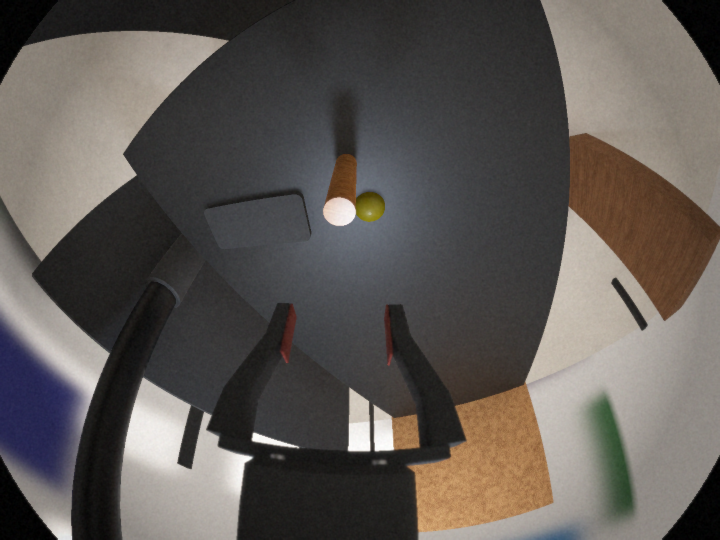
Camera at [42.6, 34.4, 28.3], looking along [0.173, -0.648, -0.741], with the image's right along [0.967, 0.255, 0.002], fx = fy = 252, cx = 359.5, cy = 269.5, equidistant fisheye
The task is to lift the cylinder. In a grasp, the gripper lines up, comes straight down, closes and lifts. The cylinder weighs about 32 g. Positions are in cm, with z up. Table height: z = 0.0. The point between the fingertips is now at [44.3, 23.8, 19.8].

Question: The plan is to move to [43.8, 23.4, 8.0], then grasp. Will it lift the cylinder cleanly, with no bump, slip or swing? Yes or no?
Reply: No

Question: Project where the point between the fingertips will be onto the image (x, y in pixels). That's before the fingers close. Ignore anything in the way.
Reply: [340, 209]
